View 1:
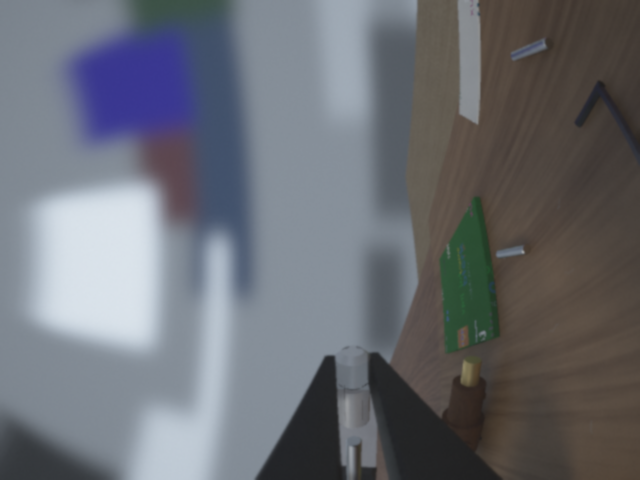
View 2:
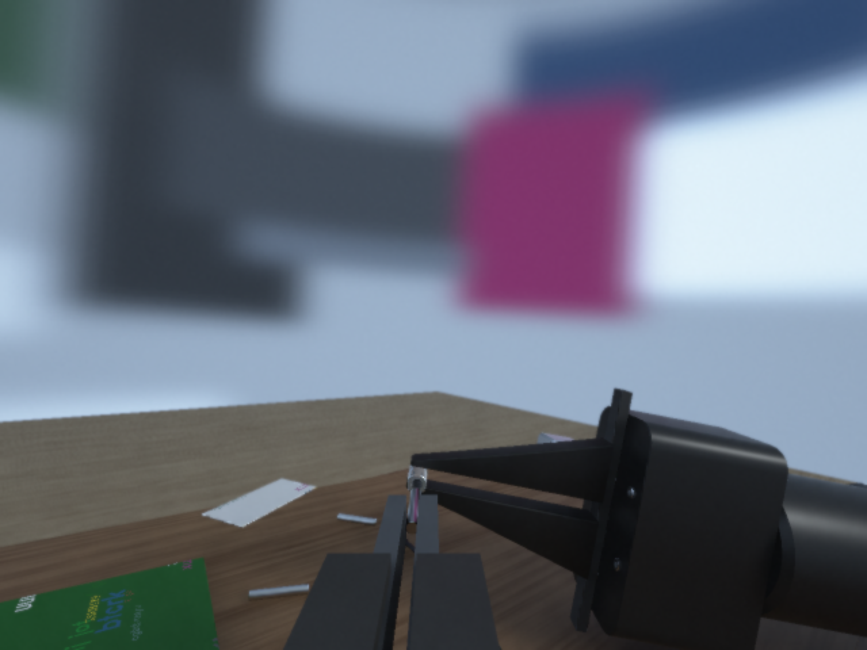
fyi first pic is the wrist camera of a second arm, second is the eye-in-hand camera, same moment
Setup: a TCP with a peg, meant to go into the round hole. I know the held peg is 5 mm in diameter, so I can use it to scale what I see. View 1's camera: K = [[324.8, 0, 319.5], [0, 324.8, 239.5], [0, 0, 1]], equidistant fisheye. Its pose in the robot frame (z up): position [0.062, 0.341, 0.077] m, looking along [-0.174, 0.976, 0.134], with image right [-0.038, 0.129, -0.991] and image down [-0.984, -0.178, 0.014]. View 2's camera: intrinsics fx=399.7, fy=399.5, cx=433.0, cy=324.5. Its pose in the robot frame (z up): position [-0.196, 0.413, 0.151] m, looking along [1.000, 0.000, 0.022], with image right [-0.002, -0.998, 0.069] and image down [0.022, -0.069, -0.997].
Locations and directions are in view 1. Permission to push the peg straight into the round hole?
Yes. It's lined up and straight, so slide it straight in.

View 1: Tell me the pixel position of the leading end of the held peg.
(353, 440)

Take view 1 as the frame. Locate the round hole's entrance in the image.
(353, 418)

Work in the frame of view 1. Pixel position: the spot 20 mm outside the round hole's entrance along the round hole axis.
(353, 461)

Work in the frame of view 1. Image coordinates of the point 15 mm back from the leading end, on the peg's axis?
(354, 469)

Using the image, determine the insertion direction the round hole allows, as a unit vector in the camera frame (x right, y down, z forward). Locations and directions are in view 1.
[-0.06, -0.98, -0.17]

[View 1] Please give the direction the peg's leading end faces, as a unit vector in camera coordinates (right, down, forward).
[-0.06, -0.98, -0.17]

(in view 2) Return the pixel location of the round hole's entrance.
(416, 484)

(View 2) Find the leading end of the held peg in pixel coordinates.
(415, 493)

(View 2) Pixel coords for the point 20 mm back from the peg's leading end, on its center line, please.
(413, 514)

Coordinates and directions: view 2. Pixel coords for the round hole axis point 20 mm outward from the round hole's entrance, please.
(414, 503)

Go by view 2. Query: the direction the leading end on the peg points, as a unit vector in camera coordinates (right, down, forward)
[0.00, 0.00, 1.00]

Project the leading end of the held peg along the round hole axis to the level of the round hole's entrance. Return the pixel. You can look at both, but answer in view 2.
(416, 484)

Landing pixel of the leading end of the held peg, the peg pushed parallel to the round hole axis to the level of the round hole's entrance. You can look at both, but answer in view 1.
(353, 418)

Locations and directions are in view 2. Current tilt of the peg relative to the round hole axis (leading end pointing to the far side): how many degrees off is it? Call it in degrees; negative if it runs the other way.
0
